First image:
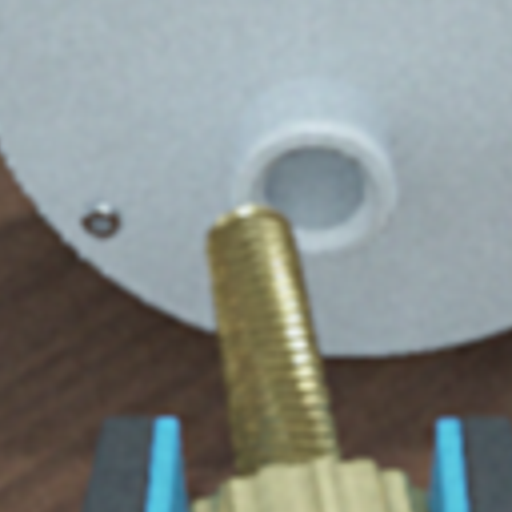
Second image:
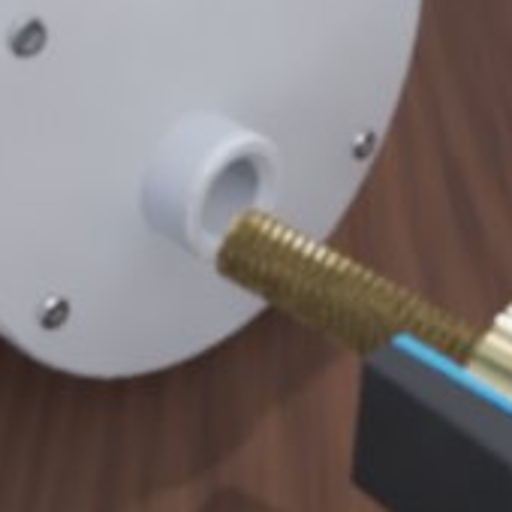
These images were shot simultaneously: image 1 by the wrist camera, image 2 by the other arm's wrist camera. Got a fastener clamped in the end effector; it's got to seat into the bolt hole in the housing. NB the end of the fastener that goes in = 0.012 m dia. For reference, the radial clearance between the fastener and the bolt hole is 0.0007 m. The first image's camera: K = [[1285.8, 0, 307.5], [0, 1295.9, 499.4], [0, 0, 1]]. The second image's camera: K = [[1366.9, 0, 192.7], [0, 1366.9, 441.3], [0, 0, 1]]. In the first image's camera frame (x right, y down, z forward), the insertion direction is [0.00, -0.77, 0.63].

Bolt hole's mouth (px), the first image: x=314, y=200
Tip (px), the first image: x=249, y=237
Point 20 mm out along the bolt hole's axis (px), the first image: x=314, y=304
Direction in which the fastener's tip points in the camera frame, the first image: [-0.15, -0.84, 0.53]
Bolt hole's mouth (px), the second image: x=237, y=202
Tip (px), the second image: x=236, y=241
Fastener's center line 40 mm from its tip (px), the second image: x=460, y=366
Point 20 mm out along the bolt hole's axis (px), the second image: x=330, y=254
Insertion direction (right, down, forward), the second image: [-0.69, -0.49, 0.53]
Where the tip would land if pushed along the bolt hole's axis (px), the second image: x=200, y=219
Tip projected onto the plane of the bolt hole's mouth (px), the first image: x=251, y=197
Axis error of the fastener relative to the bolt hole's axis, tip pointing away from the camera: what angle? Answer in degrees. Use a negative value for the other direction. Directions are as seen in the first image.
-7
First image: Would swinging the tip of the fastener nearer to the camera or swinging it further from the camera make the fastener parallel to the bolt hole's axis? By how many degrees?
Further, 7°
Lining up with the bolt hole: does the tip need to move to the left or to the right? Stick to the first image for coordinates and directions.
Right
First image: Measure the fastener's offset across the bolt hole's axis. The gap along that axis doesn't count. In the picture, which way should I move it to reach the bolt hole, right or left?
right
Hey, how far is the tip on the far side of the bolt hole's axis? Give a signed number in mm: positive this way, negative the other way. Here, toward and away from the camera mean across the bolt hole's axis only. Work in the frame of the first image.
-0.2
